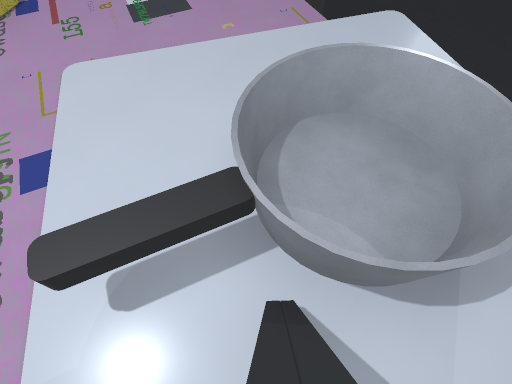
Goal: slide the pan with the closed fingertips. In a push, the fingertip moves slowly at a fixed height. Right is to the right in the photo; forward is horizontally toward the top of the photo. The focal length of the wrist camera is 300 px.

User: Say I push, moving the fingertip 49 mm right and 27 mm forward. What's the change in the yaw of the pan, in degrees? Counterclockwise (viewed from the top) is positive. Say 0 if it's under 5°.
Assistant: 15

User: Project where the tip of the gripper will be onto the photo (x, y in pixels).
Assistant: (366, 254)

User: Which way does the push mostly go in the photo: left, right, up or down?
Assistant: right

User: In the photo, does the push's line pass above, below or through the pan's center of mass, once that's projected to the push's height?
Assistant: Below it
